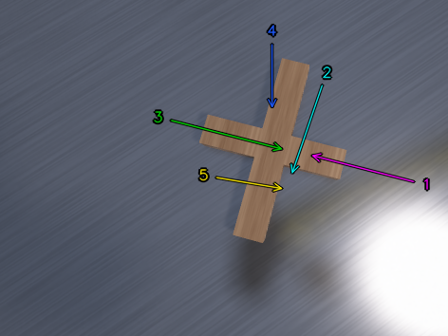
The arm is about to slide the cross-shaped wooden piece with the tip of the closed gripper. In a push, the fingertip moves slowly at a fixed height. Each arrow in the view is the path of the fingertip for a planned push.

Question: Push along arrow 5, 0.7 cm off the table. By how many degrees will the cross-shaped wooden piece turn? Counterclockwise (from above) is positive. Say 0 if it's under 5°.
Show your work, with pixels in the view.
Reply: The push goes from (216, 177) to (281, 188).
In the view, it goes mostly right.
The center of mass is at (273, 147).
The push's line passes below the center of mass.
Pushing right, below the center of mass, turns it counterclockwise.
Answer: 22
